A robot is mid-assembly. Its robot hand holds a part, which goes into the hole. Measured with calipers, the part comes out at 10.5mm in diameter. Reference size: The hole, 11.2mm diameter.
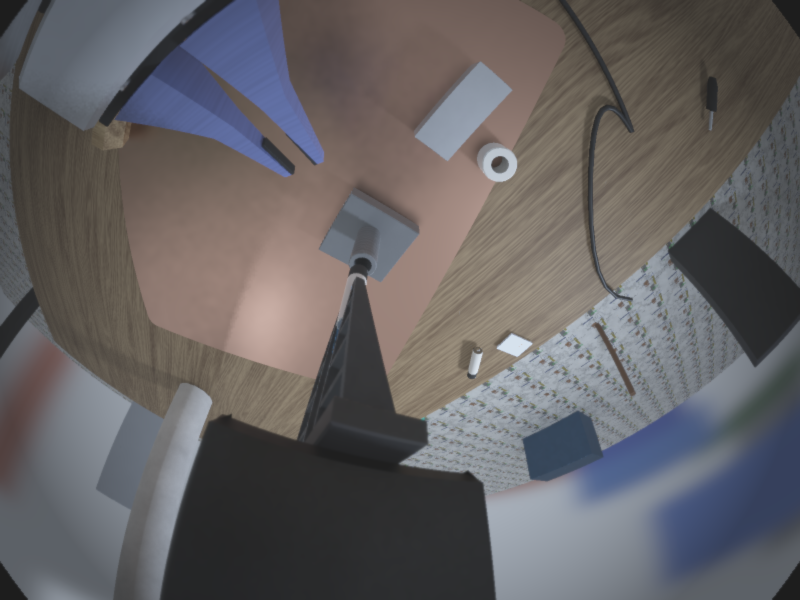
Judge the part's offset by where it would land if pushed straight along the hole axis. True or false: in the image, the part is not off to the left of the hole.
False
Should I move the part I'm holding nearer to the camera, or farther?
I should move it farther.
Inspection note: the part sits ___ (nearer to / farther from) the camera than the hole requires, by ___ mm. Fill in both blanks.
Nearer to, 2.2 mm
